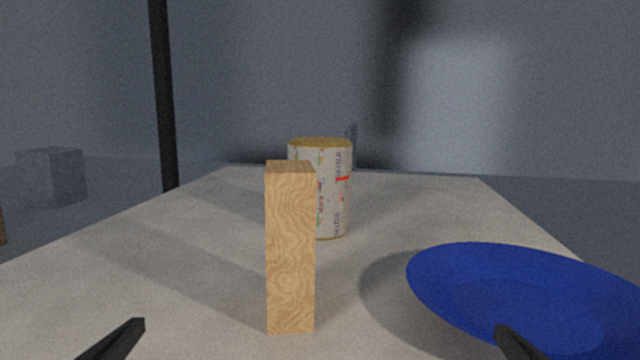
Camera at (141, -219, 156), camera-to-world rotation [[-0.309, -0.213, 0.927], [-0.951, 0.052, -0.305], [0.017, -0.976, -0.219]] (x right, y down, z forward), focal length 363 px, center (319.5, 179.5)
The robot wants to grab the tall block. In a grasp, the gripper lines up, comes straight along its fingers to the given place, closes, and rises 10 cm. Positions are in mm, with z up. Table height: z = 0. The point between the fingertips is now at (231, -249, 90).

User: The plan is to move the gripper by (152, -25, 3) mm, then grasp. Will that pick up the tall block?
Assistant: Yes

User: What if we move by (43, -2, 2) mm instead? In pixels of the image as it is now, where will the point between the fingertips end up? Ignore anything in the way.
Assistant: (290, 259)

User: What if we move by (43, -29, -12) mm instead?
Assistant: (351, 282)

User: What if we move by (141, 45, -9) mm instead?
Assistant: (181, 219)

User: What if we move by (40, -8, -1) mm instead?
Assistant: (306, 267)

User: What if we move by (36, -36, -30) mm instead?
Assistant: (372, 324)

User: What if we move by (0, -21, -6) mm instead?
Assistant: (382, 332)
